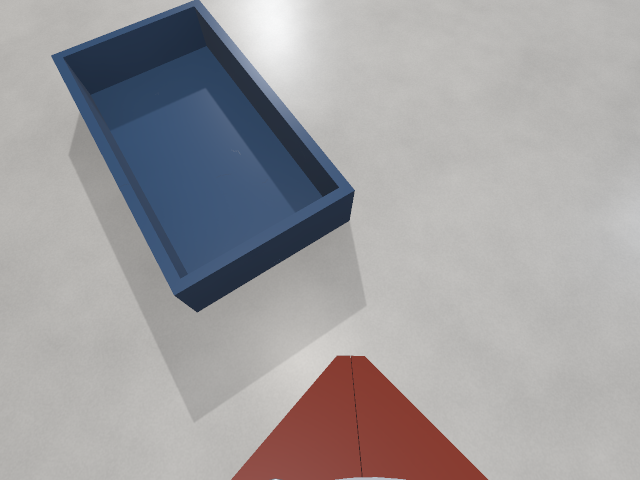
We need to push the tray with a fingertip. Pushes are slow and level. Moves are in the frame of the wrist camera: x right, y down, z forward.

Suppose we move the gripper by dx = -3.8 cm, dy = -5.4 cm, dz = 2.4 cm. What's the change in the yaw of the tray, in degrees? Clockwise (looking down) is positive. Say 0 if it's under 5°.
0

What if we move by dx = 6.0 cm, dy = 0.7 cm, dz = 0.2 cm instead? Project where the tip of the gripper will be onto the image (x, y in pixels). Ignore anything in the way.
(535, 380)

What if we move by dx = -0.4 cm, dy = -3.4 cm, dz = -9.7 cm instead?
(431, 337)

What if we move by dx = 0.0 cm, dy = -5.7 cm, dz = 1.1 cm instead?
(347, 188)

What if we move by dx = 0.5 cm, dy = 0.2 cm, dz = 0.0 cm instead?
(366, 367)

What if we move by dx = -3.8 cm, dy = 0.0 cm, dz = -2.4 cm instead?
(205, 393)
